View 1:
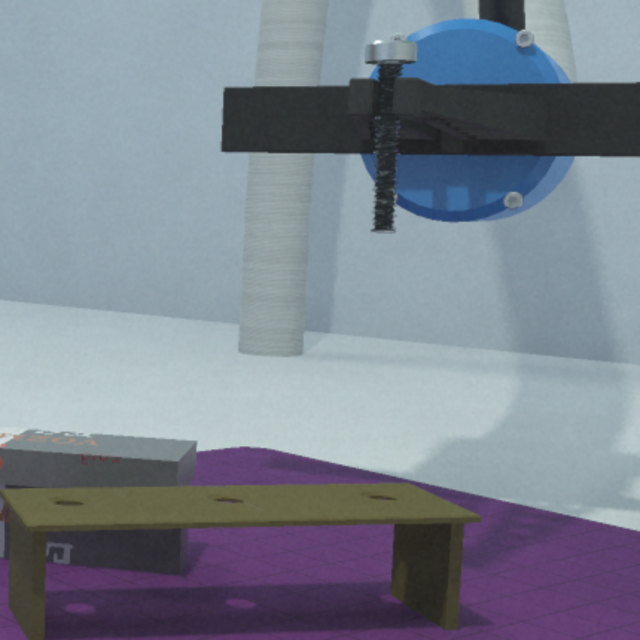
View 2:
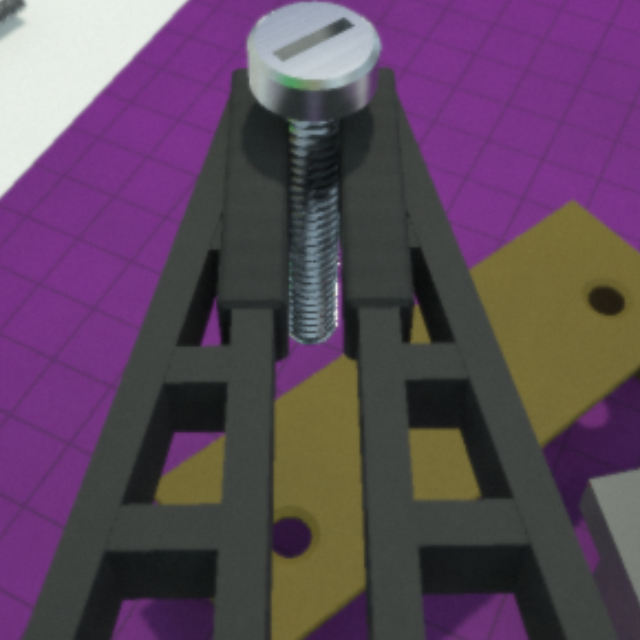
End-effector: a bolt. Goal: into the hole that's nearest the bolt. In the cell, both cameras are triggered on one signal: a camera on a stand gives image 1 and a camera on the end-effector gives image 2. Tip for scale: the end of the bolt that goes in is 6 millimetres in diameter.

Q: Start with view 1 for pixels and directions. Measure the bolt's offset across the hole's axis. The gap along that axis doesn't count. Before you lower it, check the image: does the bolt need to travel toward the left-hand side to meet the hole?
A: No
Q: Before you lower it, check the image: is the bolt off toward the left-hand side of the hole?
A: Yes
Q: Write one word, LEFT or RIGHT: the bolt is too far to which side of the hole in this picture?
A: LEFT
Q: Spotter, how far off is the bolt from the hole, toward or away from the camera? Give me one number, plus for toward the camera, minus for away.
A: -3 mm
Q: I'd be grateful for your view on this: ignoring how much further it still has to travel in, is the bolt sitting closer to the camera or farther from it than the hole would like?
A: farther
